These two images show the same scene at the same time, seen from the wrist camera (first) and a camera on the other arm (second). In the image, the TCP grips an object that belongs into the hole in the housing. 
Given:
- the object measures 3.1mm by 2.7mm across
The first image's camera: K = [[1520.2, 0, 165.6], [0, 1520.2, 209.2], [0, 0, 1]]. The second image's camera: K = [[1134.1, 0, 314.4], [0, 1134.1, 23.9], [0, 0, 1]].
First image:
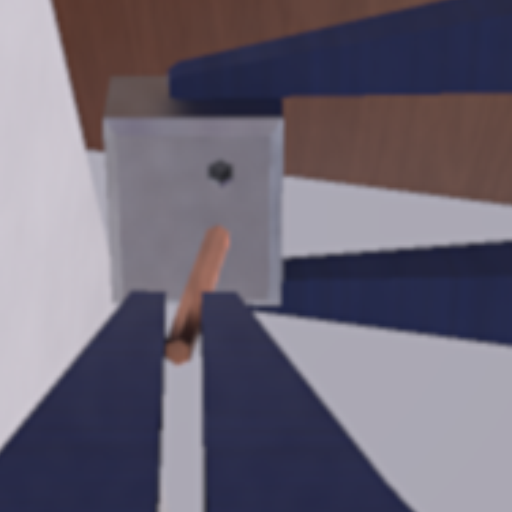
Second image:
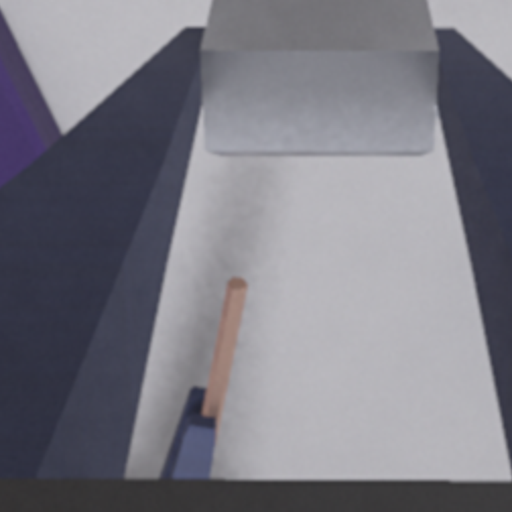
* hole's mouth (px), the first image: (220,173)
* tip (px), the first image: (218,236)
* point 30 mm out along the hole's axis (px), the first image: (218,289)
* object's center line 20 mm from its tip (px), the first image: (196,297)
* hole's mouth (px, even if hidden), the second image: (265,130)
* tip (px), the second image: (238,282)
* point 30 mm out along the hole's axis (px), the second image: (269,311)
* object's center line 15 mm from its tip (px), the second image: (223,356)
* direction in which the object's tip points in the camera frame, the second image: [0.18, -0.85, -0.49]
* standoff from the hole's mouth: 25.0 mm
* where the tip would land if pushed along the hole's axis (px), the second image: (233,130)
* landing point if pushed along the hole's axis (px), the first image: (220,144)
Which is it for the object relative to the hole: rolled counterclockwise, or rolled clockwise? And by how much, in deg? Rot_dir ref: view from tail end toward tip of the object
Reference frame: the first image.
Unclear from this view: probably between 7.0° clockwise and 21.0° counterclockwise. A closer look or another angle would help.
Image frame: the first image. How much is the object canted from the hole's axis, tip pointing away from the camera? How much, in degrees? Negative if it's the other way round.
10.2
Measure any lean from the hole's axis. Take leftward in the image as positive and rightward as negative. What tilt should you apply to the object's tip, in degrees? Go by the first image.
6.0°
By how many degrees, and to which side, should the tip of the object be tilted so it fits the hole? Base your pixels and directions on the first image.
6.0° to the left
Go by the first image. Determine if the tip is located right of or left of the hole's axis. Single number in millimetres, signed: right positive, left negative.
-0.2
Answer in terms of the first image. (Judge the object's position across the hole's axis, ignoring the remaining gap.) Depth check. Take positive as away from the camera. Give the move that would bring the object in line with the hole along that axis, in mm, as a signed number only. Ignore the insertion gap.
+4.4
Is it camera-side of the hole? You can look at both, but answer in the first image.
Yes.
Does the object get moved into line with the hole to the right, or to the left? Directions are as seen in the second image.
right
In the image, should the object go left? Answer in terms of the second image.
No
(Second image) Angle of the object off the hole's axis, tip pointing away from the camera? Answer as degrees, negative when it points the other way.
-6.6
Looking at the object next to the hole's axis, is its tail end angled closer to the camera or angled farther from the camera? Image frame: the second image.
farther
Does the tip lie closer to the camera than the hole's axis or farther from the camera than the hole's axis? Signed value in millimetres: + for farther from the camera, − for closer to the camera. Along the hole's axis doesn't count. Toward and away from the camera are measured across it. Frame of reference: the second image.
0.4
